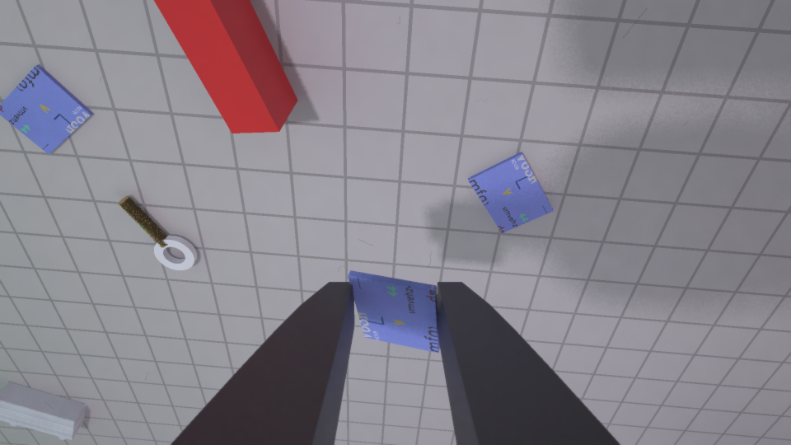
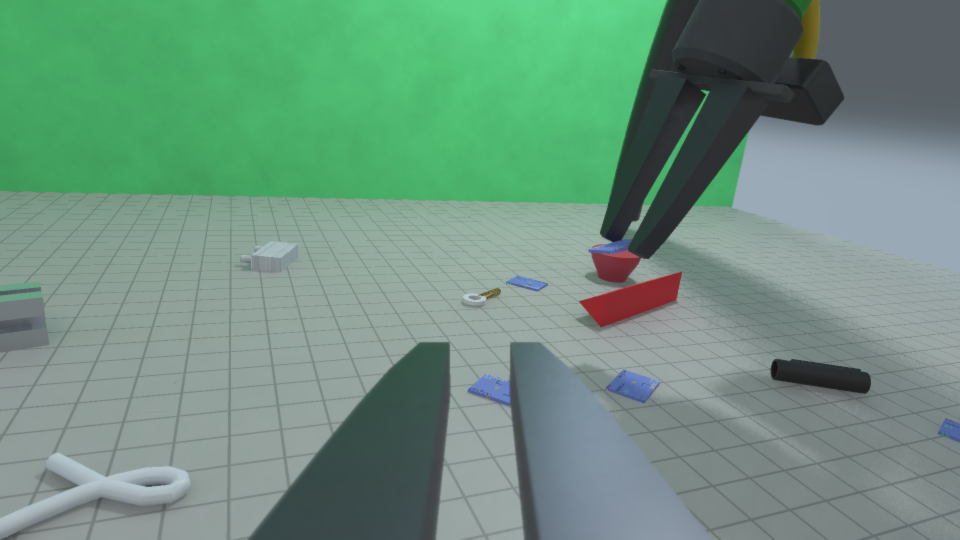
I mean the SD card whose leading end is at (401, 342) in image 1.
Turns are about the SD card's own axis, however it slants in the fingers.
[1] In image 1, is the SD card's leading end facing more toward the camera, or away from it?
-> away
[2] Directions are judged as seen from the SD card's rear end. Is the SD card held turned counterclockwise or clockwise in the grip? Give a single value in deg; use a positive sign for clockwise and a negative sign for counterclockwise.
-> +16.3
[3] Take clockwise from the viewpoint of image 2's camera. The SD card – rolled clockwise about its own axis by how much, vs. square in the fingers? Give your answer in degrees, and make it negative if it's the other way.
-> -16.3
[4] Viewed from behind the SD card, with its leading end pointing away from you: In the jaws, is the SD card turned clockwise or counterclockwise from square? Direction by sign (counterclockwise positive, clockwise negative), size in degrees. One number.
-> -16.3
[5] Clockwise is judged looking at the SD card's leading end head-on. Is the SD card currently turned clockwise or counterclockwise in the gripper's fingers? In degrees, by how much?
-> counterclockwise, 16.3 degrees
